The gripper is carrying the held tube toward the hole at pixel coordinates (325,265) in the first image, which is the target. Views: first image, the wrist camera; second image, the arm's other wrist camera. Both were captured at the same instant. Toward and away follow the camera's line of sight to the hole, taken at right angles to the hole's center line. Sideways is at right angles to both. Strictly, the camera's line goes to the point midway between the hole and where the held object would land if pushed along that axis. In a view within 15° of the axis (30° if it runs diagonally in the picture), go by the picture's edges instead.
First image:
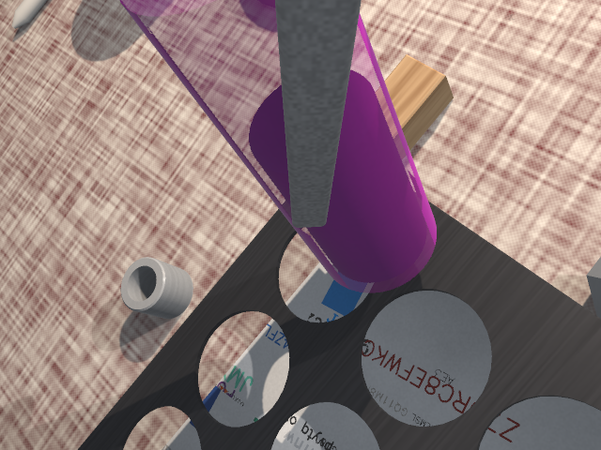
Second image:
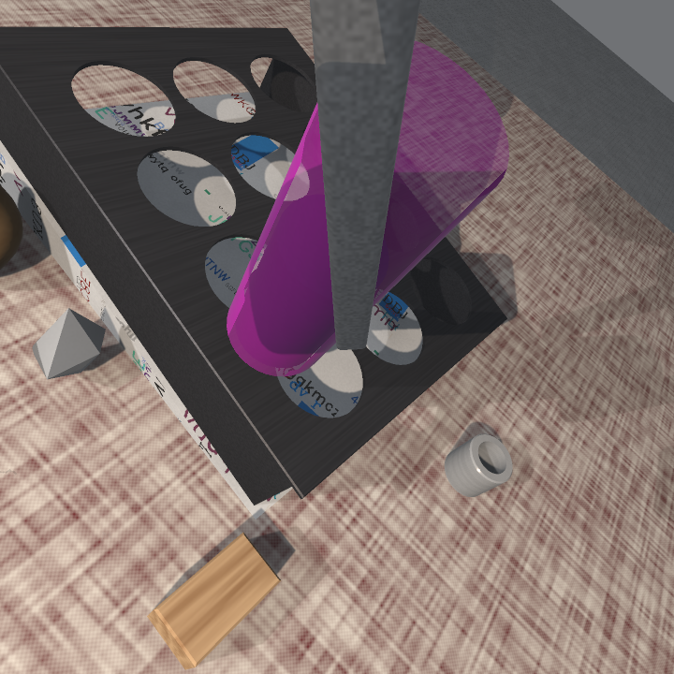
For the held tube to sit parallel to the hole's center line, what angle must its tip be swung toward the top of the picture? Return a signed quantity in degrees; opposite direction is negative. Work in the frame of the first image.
+10
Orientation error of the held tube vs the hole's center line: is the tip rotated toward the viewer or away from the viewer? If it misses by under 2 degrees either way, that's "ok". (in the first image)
ok
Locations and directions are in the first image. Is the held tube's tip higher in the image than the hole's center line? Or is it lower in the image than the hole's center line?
Higher
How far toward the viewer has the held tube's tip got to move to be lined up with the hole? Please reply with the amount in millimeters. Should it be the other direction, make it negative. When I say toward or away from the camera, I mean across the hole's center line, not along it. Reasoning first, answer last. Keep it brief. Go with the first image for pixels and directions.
The first image: tip at (377, 240), hole at (325, 265)
The second image: tip at (277, 329), hole at (322, 369)
Let g be the gap along the axis, d the offset away from the first image's camera, and s the offset downward in the first image
s ≈ -12.3 mm
In the first image it looks -6.5 mm out along the axis: 0.56 g + 0.83 d + 0.06 s = -6.5
In the second image it looks -15.4 mm across the axis (down is positive): 1.0 d + 0.05 s = -15.4
Solving: g = 11.6 mm, d = -14.8 mm
Final answer: -14.8
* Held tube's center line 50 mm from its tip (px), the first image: (290, 82)
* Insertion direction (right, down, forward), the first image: [0.49, 0.37, 0.79]
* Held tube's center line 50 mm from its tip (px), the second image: (352, 220)
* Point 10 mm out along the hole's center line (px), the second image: (338, 355)
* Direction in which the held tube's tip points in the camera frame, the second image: [-0.37, 0.34, 0.86]
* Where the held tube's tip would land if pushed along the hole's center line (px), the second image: (260, 348)
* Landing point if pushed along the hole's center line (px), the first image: (396, 257)
